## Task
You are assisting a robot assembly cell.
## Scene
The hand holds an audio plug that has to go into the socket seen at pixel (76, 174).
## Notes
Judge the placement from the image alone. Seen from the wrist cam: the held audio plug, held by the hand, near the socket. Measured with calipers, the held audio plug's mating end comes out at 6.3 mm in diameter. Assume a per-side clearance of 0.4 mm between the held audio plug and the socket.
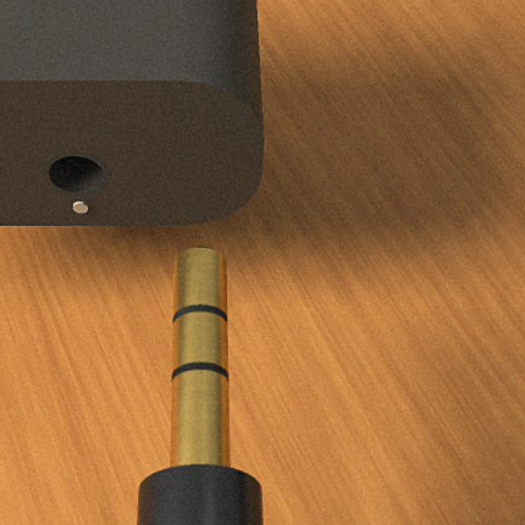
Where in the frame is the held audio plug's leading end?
(200, 257)
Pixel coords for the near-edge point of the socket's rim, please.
(76, 156)
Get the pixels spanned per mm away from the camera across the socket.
5.2
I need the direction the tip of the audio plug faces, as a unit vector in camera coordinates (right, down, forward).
[0.00, -0.77, 0.64]
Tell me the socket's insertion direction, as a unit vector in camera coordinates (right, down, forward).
[0.00, -0.77, 0.64]
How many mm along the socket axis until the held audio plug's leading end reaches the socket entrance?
11.9 mm
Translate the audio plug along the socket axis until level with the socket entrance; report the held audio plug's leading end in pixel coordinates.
(200, 182)
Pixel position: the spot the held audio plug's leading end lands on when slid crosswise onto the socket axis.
(68, 249)
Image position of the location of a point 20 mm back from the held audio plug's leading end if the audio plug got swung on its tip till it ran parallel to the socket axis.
(200, 404)
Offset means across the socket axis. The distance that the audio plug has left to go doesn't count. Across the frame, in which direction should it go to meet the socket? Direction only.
left
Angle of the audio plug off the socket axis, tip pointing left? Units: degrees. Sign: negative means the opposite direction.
0.0
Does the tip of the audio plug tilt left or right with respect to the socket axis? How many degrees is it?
0.0°
